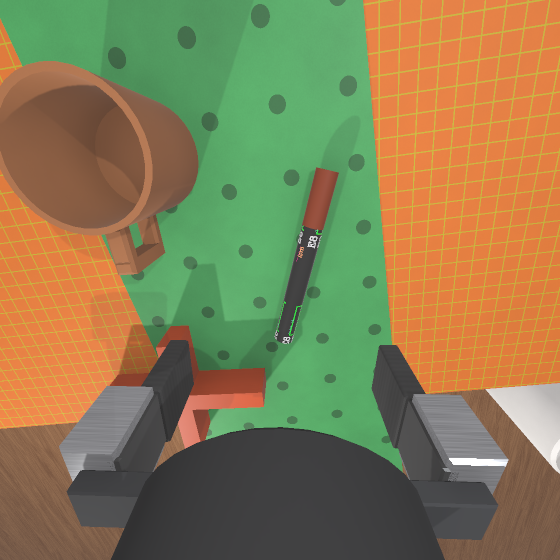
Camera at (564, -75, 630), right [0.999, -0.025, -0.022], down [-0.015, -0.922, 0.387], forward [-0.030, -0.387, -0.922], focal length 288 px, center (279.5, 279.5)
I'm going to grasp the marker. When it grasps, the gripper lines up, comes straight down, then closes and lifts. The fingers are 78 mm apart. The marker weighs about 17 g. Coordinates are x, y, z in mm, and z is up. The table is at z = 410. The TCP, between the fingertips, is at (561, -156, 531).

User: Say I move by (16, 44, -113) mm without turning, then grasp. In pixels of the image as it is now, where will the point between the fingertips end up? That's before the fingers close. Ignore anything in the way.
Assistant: (305, 213)

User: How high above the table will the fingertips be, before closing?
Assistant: 8 mm

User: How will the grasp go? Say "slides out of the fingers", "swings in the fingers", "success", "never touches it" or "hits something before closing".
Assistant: success
